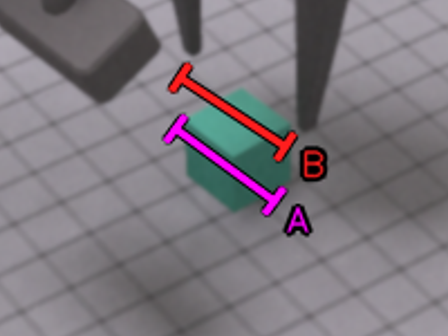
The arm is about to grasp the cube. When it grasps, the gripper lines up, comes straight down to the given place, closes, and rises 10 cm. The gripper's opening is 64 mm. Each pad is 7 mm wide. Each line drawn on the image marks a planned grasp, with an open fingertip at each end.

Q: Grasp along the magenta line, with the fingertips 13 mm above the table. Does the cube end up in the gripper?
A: Yes
